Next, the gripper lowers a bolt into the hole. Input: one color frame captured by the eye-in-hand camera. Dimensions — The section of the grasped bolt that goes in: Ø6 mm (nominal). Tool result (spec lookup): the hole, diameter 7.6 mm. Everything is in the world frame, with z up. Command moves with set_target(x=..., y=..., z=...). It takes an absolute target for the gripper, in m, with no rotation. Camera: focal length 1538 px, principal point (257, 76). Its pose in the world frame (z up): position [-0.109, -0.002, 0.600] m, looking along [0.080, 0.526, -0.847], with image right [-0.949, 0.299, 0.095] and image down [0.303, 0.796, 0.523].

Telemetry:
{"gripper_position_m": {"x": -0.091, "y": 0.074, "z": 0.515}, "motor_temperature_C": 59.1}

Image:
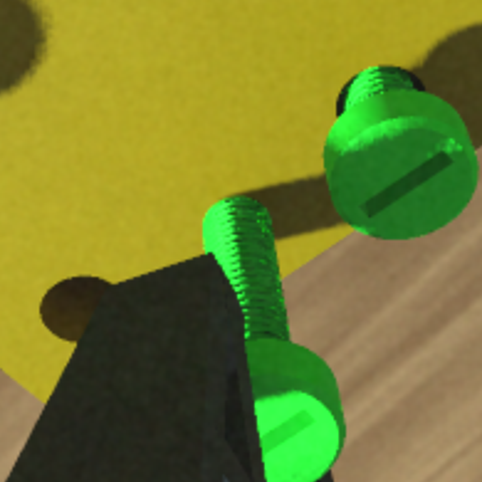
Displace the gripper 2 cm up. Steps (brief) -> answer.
Now at {"x": -0.091, "y": 0.074, "z": 0.515}
Move by {"x": 0.000, "y": 0.000, "z": 0.020}
x: -0.091 + 0.000 = -0.091
y: 0.074 + 0.000 = 0.074
z: 0.515 + 0.020 = 0.535
Final answer: set_target(x=-0.091, y=0.074, z=0.535)
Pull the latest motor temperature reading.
59.1 C
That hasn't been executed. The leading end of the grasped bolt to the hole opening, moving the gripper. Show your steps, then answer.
Now at {"x": -0.091, "y": 0.074, "z": 0.515}
Move by {"x": 0.015, "y": 0.004, "z": 0.000}
x: -0.091 + 0.015 = -0.076
y: 0.074 + 0.004 = 0.078
z: 0.515 + 0.000 = 0.515
Final answer: set_target(x=-0.076, y=0.078, z=0.515)
